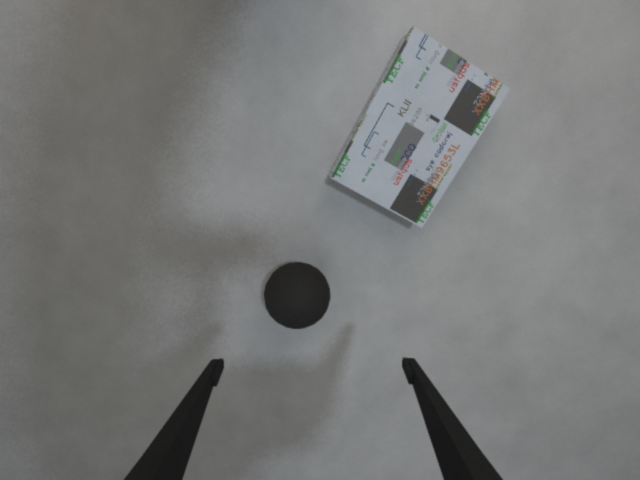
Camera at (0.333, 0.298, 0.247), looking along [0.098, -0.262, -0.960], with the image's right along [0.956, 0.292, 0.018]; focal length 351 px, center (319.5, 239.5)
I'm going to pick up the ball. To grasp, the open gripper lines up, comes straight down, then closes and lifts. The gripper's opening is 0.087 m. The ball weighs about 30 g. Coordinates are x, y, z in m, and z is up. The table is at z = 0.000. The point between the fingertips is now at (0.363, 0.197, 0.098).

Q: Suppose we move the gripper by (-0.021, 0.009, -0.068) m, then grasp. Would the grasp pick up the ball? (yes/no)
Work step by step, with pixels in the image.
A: Open fingertips: (220, 281) and (352, 280)
Their height above the table: 0.031 m
Way in: clear.
The fingers overlap it by 0.012 m from their tips.
They meet a corner or a slope.
That's too steep for friction to hold.
Answer: no
